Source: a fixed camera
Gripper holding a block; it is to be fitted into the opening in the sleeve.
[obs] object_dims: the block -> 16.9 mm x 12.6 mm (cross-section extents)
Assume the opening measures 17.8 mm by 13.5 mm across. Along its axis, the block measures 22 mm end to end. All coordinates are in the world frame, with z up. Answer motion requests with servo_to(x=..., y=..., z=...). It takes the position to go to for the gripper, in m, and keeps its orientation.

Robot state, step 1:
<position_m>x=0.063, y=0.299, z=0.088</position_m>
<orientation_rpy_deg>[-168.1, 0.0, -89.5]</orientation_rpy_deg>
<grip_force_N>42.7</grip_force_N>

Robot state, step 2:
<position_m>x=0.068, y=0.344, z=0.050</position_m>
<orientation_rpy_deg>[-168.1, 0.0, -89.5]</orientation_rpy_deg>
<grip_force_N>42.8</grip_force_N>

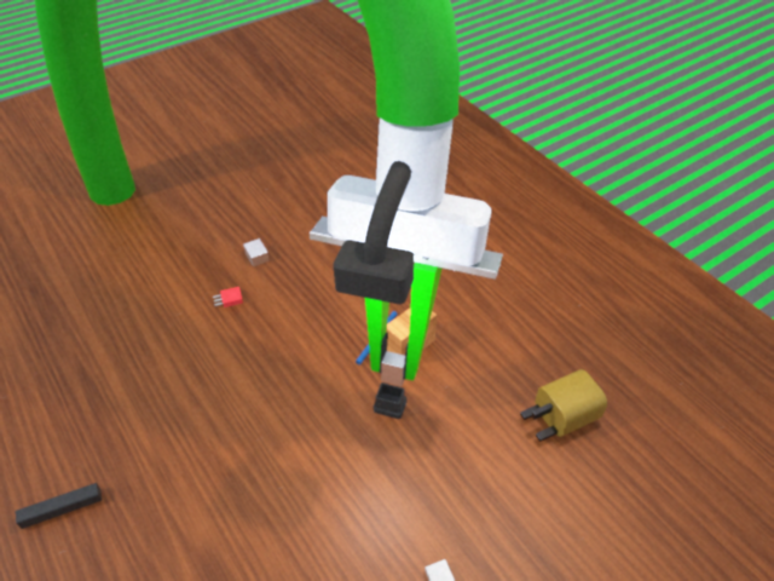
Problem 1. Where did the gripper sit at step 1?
x=0.063, y=0.299, z=0.088

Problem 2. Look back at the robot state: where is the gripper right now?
x=0.068, y=0.344, z=0.050

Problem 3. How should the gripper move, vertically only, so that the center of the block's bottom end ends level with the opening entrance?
servo_to(x=0.068, y=0.344, z=0.026)
